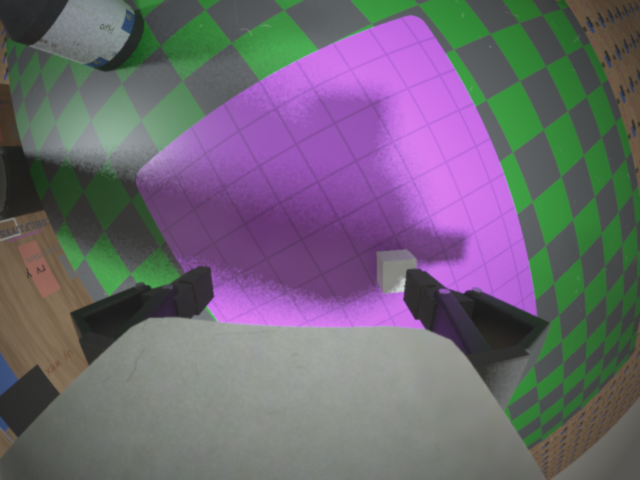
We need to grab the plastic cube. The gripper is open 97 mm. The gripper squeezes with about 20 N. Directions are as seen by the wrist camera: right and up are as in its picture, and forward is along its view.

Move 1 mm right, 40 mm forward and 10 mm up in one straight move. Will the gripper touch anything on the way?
Yes.

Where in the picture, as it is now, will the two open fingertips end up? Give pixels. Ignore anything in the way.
(236, 258) and (386, 260)

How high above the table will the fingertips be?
12 mm
